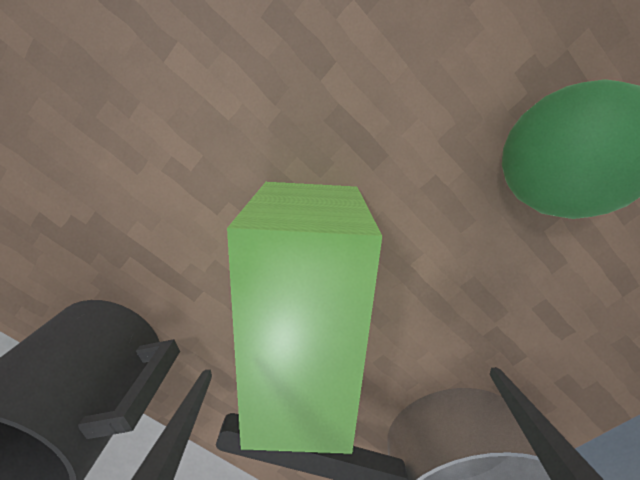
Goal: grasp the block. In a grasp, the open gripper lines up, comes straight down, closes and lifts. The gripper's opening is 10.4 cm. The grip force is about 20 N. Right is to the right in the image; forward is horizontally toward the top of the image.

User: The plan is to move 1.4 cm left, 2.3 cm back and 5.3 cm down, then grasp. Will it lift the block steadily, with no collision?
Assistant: Yes.
